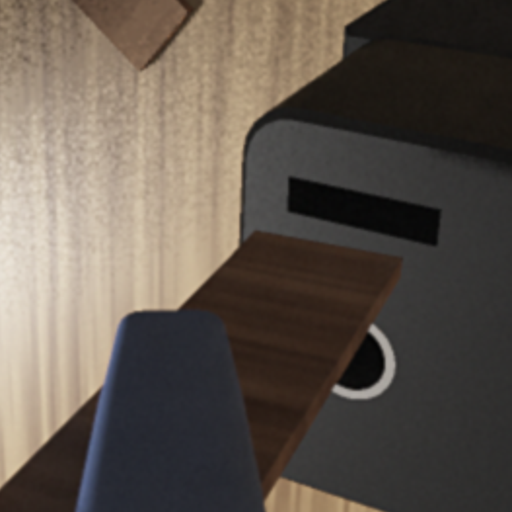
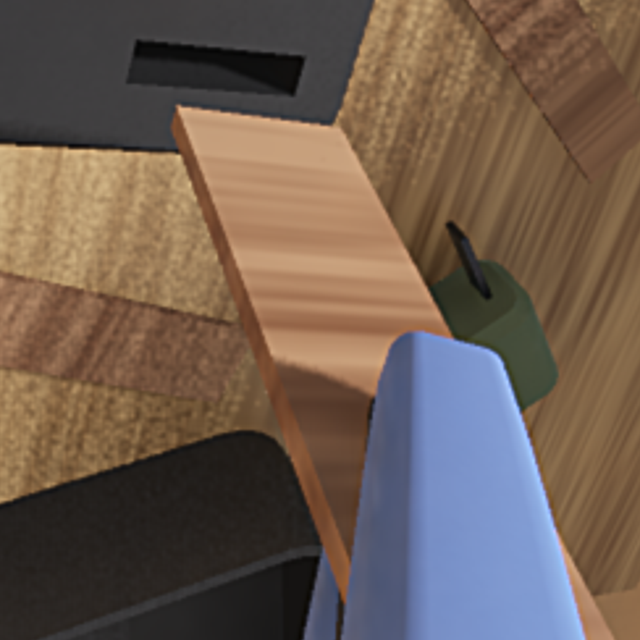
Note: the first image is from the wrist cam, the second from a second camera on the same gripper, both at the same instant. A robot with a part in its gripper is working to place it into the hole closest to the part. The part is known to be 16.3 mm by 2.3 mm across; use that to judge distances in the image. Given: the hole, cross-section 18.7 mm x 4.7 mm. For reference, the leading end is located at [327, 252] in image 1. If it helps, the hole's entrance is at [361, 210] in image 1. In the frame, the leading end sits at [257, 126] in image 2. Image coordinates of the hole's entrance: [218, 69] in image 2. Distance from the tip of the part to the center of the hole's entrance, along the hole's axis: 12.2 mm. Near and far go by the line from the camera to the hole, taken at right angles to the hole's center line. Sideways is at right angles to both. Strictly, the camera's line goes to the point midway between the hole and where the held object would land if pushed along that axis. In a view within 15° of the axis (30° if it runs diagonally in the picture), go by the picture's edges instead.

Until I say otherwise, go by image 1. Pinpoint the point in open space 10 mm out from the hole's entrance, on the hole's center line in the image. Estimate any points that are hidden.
[327, 243]
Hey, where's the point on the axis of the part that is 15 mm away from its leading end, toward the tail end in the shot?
[286, 304]
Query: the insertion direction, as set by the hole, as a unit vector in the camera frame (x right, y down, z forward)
[0.49, -0.38, 0.79]
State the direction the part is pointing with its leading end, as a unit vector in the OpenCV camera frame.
[0.37, -0.32, 0.87]
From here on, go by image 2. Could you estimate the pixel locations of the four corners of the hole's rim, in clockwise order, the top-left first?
[135, 39], [306, 56], [294, 96], [125, 83]
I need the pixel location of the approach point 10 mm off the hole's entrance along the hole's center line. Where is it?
[256, 115]
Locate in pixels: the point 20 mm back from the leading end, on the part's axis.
[315, 256]
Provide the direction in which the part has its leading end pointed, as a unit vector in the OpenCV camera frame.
[-0.33, -0.61, 0.73]
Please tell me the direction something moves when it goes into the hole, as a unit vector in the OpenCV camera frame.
[-0.46, -0.54, 0.70]
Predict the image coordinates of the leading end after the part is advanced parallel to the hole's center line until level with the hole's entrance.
[210, 69]
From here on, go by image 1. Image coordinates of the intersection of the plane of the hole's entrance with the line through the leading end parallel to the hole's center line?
[368, 211]
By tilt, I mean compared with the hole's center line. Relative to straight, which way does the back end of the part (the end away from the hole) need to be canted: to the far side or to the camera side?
Far side
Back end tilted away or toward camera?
toward
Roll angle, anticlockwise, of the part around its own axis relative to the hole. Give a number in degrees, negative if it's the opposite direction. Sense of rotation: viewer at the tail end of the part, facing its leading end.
0.0
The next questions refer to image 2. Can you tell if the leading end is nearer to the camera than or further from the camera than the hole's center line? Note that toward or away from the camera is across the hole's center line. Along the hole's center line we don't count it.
nearer
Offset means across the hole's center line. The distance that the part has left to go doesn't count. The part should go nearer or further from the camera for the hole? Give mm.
Further, 0.6 mm.
